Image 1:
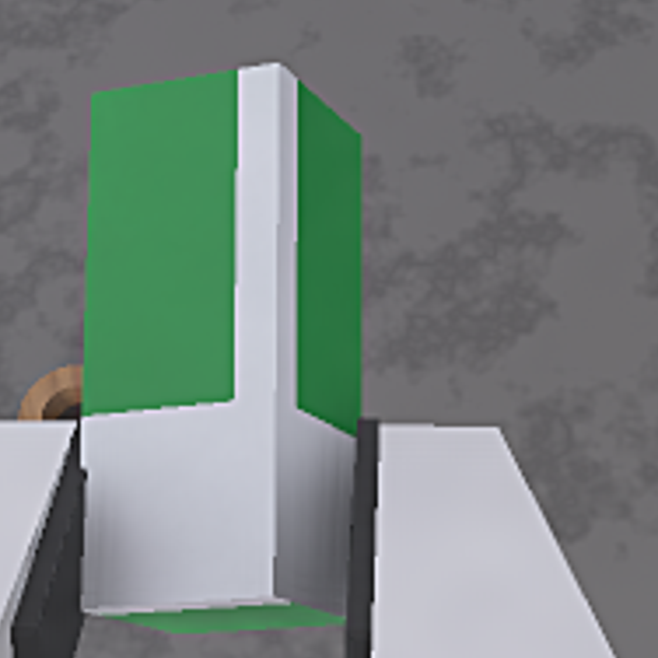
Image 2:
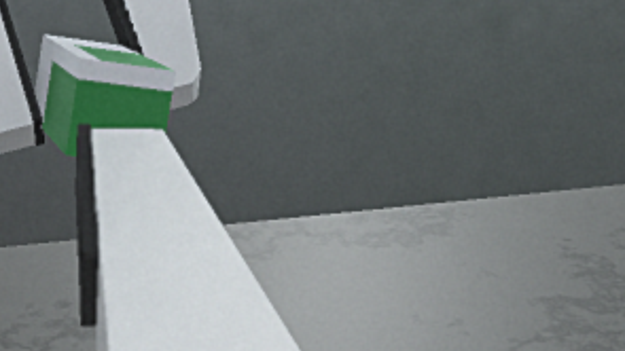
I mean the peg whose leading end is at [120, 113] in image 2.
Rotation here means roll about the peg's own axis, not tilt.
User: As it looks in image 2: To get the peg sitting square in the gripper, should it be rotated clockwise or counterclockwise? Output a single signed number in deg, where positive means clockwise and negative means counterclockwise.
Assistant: -22.0

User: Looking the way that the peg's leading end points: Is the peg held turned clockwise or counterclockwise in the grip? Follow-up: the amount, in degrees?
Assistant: Counterclockwise, 22.0°
